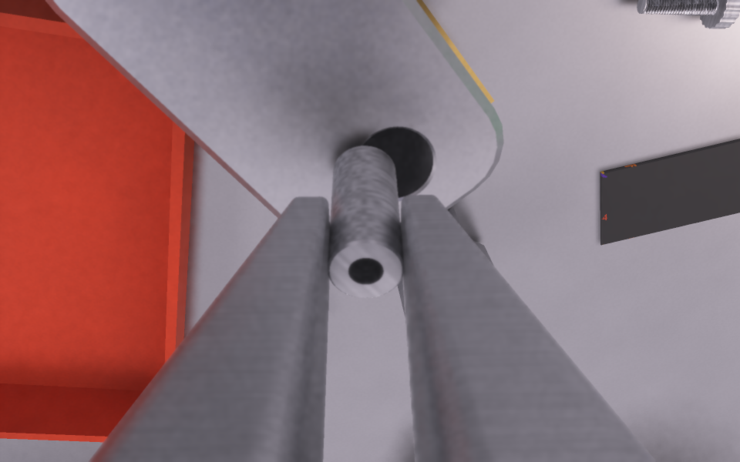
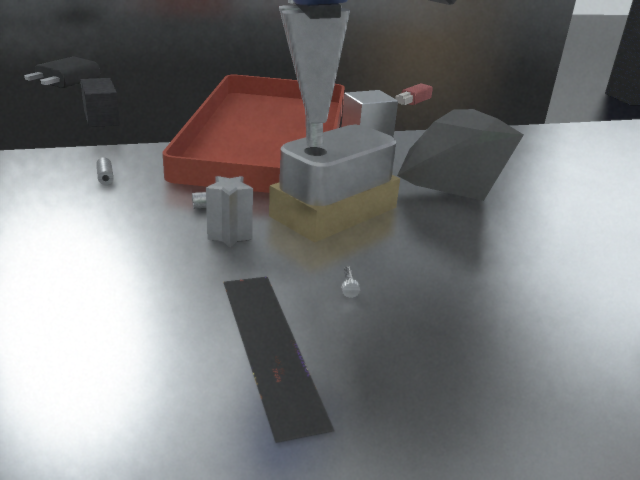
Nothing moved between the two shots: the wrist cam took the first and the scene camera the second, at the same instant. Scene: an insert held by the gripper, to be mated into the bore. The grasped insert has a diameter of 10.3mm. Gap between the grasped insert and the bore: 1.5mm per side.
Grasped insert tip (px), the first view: (364, 173)
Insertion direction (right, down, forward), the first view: [-0.11, -0.53, 0.84]
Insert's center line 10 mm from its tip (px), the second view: (314, 128)

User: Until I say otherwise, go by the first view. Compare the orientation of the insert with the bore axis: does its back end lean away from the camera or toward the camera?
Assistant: Away

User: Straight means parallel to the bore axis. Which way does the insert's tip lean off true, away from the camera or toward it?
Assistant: Toward
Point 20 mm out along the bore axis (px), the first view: (415, 228)
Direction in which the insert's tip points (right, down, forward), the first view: [-0.02, -0.61, 0.79]
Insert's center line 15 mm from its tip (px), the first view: (365, 228)
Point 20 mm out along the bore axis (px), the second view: (317, 119)

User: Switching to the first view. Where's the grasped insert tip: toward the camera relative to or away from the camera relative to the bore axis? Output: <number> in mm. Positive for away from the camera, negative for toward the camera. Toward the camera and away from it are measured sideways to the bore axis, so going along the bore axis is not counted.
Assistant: -1

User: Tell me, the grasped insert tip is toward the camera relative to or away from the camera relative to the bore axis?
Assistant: Toward
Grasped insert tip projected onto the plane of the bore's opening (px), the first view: (362, 166)
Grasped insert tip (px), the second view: (314, 144)
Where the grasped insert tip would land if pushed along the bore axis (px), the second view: (314, 148)
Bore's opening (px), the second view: (315, 151)
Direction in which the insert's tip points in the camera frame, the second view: [0.03, 0.90, 0.43]
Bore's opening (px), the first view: (395, 165)
